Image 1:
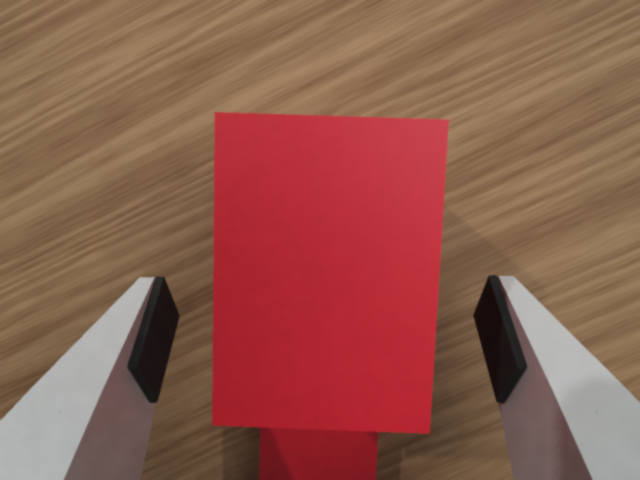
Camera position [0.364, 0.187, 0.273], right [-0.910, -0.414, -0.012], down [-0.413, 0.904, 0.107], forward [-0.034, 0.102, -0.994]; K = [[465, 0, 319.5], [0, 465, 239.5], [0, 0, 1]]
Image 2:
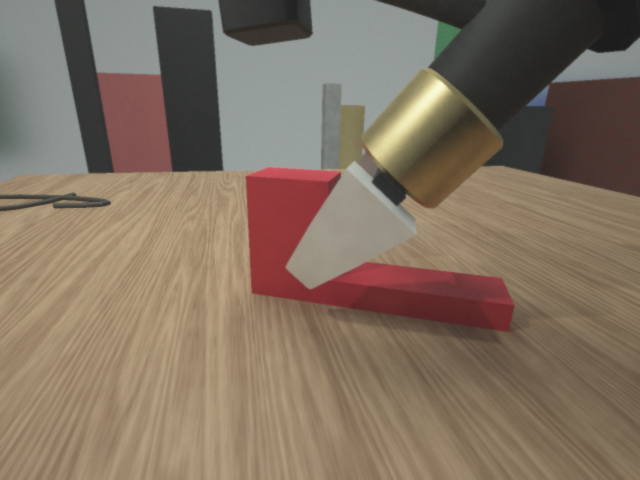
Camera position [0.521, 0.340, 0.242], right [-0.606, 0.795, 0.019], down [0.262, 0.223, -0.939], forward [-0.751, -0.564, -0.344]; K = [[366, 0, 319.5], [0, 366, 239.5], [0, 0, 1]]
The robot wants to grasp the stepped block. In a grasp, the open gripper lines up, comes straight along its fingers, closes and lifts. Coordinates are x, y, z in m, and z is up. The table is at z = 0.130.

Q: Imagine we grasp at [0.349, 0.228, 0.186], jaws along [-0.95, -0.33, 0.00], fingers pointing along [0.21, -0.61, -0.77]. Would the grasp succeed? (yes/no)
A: no
